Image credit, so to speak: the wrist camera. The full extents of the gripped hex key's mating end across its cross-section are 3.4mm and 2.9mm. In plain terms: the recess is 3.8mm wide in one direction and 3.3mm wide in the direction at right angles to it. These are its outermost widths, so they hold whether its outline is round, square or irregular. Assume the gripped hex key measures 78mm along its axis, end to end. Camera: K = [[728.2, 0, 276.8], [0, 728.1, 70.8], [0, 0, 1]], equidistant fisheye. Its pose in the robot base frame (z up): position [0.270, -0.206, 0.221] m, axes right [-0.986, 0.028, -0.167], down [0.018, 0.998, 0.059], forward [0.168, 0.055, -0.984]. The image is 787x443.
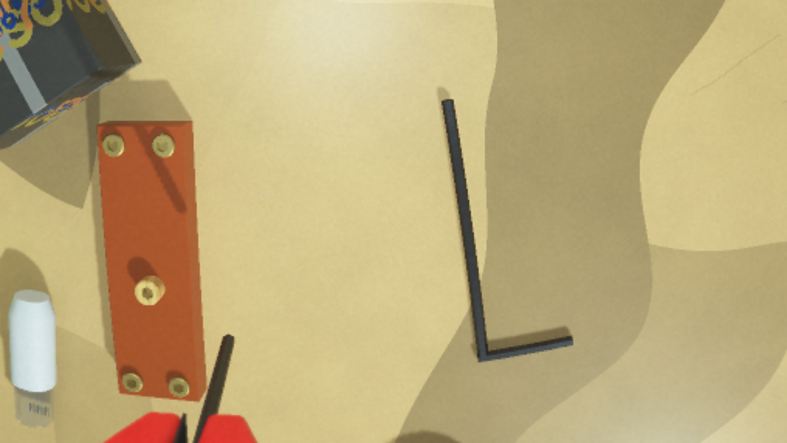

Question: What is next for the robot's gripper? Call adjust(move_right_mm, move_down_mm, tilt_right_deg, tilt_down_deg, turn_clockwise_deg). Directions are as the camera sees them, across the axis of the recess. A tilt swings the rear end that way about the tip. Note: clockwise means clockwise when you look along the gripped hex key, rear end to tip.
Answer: adjust(-28.1, -3.2, -8, 4, 0)
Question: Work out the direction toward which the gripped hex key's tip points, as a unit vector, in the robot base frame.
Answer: [0.14, 0.06, -0.99]
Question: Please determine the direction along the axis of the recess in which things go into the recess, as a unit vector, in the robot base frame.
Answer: [0.00, 0.00, -1.00]
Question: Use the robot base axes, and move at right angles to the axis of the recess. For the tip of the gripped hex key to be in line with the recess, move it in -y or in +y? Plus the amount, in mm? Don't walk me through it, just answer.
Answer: -y, 4 mm
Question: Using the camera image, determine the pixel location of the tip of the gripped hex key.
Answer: x=228, y=339
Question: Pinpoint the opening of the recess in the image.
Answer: x=146, y=293
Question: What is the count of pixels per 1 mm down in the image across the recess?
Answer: 3.3
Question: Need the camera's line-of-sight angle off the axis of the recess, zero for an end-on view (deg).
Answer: 29°
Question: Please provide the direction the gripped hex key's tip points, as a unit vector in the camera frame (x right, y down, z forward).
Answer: [0.03, 0.01, 1.00]
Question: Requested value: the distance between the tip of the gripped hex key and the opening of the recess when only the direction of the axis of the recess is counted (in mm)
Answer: 19 mm
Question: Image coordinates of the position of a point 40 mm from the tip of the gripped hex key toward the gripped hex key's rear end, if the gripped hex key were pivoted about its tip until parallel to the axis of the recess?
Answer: x=183, y=417
